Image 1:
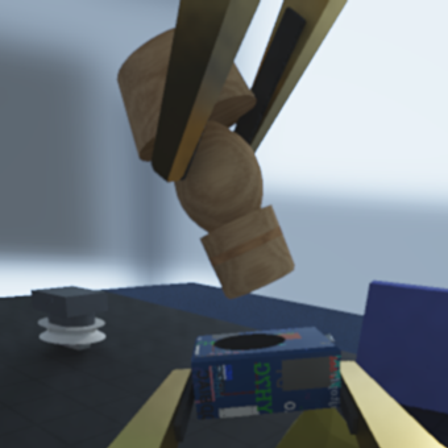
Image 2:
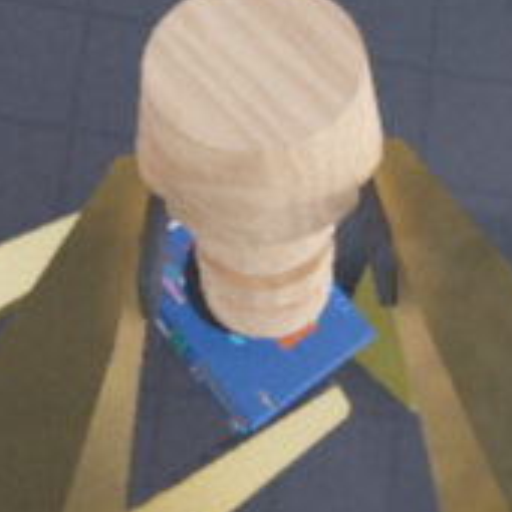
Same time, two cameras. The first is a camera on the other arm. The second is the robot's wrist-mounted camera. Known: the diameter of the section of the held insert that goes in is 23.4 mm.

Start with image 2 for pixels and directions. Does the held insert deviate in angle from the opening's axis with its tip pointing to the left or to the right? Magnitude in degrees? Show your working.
Tip at (266, 282)
50 mm back along its center line: (256, 119)
If it were straight, that would be at (329, 214)
The difference has a component of 66.2 px to the left
At about 7.1 px/mm, that's 66.2 / 7.1 = 9.3 mm
Its rear end leans asin(9.3 / 50) = 11° that way, so its tip points to the right
Final answer: 11° right
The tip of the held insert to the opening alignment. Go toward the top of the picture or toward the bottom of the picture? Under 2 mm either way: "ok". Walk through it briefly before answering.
Tip at (266, 282), opening at (240, 277)
Gap along the axis ≈ 18.0 mm
Pushed straight in, it lands at (251, 298)
Its miss has a component of 21.0 px toward the bottom of the picture
Scale that way ≈ 4.87 px/mm
Offset = 21.0 / 4.87 = 4.3 mm
Final answer: Up
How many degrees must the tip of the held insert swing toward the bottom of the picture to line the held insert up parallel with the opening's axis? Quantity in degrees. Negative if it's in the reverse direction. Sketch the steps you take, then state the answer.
Tip at (266, 282)
50 mm back along its center line: (256, 119)
If it were straight, that would be at (329, 214)
The difference has a component of 98.5 px toward the top of the picture
At about 6.89 px/mm, that's 98.5 / 6.89 = 14.3 mm
Its rear end leans asin(14.3 / 50) = 17° that way, so its tip points toward the bottom of the picture
Final answer: -17
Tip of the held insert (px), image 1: (261, 283)
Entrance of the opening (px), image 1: (249, 341)
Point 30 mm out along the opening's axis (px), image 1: (242, 243)
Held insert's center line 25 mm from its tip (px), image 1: (227, 203)
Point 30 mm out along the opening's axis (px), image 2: (265, 244)
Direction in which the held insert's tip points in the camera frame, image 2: [0.08, 0.52, 0.85]
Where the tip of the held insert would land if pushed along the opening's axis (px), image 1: (264, 340)
